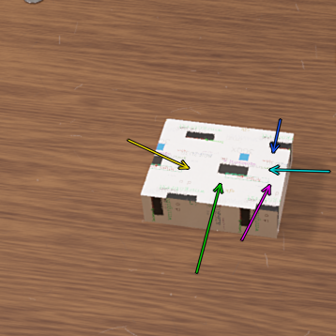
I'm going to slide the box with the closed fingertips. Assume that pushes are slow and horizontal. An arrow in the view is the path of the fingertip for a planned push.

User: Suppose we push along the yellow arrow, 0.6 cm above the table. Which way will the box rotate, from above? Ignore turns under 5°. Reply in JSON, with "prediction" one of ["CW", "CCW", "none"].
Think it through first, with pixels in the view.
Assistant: The push goes from (128, 140) to (187, 167).
In the view, it goes mostly right.
The center of mass is at (220, 176). Projected to the push's height, it's at (220, 183).
The push's line passes through the center of mass.
Pushing right, through the center of mass, slides it with almost no turn.
Answer: {"prediction": "none"}
